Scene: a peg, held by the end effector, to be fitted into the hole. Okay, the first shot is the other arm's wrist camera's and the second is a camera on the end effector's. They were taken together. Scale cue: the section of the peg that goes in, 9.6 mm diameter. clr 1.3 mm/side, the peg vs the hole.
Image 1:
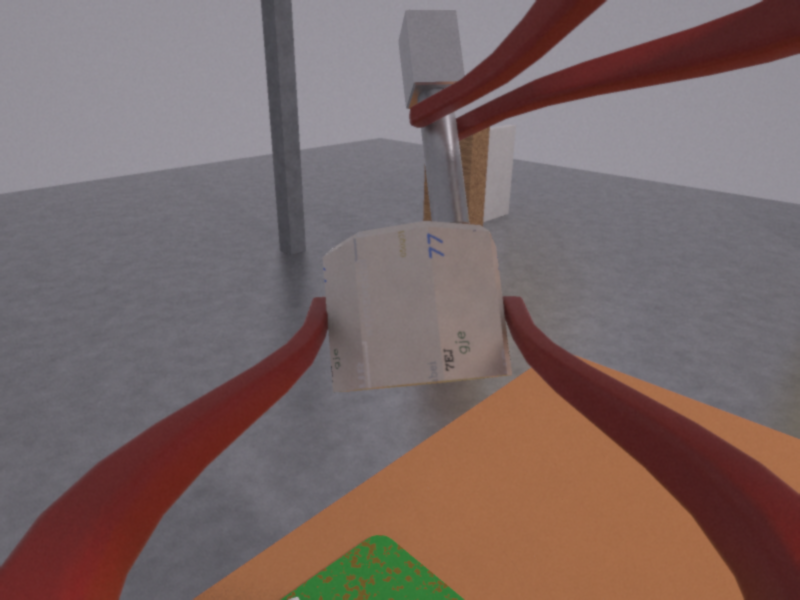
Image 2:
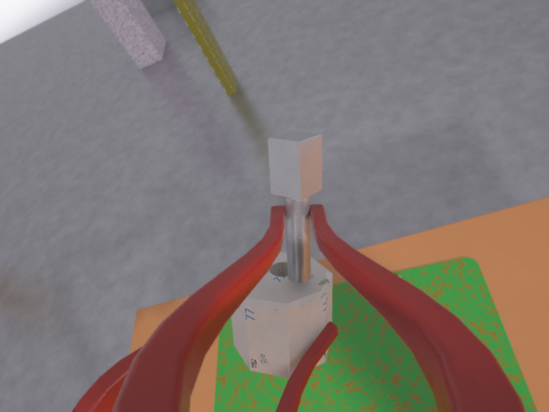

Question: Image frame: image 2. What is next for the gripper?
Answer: Shift the peg 7 mm left and 12 mm away from the camera. Then guide it straight in.
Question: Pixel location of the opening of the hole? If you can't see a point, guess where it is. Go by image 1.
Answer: (401, 249)
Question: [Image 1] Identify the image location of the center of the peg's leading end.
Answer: (451, 227)
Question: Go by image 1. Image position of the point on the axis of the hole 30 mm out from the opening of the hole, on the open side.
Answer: (390, 142)
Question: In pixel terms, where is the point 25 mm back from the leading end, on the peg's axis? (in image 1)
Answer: (439, 136)
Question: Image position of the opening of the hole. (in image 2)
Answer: (283, 269)
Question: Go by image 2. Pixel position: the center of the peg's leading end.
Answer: (299, 276)
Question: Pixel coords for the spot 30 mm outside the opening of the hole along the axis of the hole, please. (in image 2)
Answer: (280, 206)
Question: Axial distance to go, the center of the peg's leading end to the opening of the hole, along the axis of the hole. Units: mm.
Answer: 4 mm
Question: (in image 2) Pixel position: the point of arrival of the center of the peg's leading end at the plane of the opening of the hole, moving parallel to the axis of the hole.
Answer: (299, 284)
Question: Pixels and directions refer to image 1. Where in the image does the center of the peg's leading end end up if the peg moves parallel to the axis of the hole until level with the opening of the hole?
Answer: (452, 240)
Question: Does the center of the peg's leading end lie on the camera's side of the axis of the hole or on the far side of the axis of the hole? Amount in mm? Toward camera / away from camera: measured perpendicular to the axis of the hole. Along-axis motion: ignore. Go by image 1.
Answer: Camera's side, 2 mm
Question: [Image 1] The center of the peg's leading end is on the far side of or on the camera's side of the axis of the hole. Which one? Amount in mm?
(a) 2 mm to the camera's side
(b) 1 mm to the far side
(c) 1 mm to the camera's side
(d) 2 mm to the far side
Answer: a
